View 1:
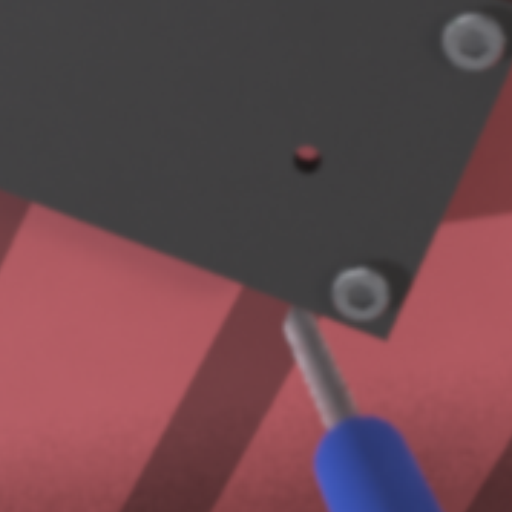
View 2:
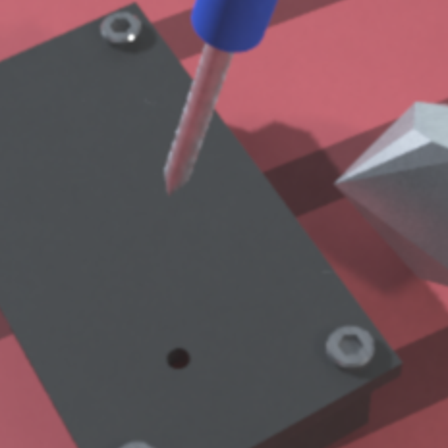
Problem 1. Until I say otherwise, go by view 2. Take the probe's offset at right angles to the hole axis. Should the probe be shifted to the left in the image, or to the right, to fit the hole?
It should be shifted to the left.
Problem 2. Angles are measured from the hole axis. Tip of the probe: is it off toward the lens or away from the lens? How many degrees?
Away from the lens, 4.8°
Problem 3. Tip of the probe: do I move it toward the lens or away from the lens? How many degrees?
Toward the lens, 4.8°
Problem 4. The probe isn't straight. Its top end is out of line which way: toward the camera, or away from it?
toward
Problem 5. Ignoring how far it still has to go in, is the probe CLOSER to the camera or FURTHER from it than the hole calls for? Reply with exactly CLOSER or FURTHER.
FURTHER
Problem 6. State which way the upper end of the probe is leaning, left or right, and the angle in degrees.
Right, 14.9 degrees
